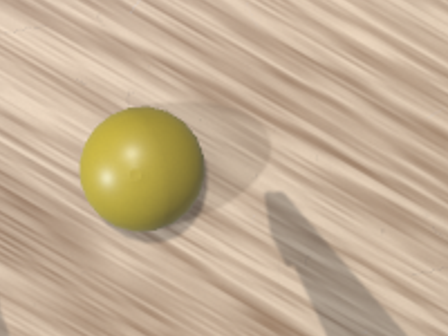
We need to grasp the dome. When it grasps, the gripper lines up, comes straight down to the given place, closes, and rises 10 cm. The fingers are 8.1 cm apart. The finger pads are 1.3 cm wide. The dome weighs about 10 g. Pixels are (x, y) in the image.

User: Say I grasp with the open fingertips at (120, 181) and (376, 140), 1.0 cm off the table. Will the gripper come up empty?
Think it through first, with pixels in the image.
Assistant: Way in: a finger hits the dome at (114, 179).
Answer: Yes
